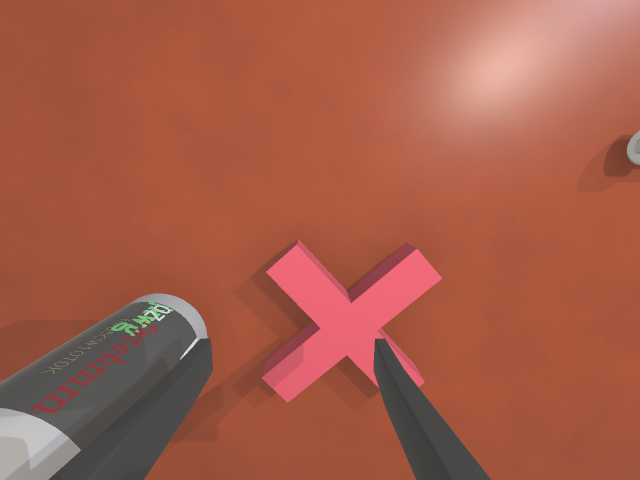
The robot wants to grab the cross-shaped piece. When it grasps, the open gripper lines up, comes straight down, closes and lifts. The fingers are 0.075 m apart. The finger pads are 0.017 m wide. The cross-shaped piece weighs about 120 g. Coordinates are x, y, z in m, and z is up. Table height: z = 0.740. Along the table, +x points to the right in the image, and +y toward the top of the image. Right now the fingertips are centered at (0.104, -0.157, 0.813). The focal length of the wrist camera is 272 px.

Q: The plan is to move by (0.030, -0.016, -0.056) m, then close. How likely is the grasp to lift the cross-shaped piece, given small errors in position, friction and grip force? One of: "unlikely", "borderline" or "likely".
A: likely
